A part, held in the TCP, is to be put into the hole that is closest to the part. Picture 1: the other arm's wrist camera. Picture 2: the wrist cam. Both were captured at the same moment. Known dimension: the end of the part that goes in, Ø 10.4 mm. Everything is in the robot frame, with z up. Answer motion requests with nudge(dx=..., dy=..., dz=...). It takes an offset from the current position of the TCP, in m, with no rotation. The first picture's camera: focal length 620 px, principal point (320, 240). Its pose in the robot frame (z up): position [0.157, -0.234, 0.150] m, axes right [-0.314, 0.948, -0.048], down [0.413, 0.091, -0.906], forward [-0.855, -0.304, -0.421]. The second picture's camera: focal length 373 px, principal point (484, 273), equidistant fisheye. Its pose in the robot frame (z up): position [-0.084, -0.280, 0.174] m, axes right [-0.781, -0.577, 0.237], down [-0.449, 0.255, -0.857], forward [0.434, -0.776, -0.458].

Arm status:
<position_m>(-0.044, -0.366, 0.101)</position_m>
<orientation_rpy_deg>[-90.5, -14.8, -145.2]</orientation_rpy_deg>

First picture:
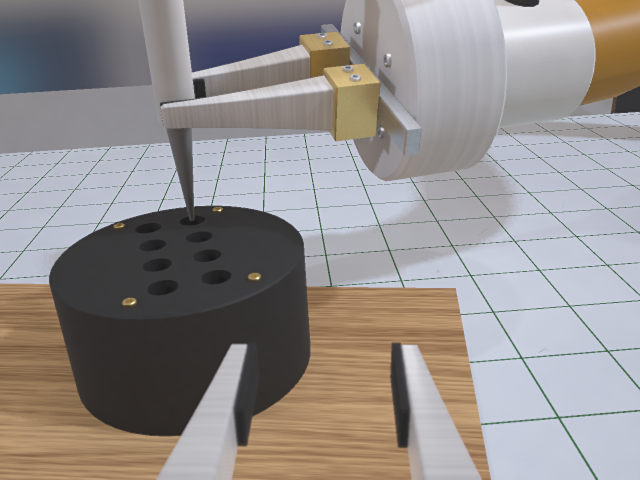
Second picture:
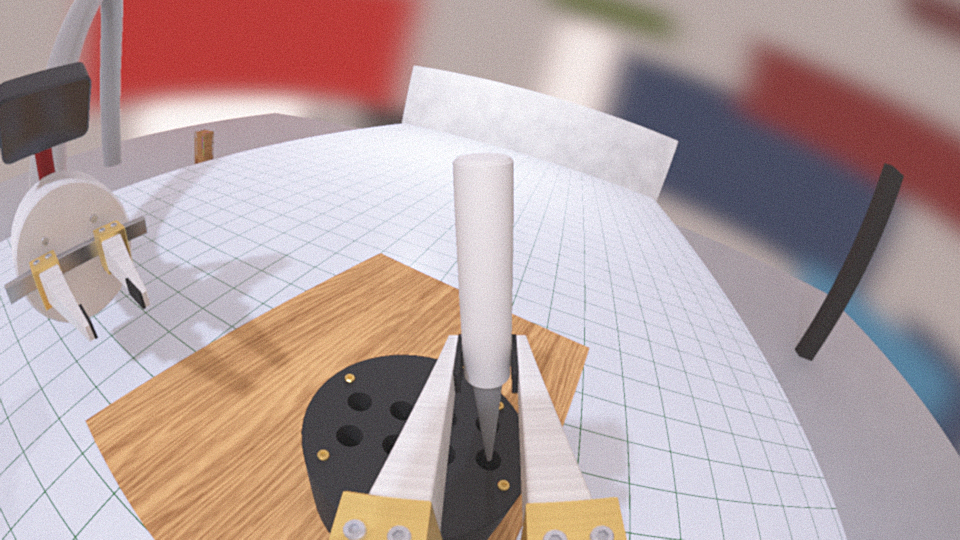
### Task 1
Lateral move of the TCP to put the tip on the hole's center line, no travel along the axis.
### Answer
nudge(dx=0.000, dy=0.000, dz=0.000)
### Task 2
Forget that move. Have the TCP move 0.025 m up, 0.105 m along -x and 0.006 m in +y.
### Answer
nudge(dx=-0.105, dy=0.006, dz=0.025)
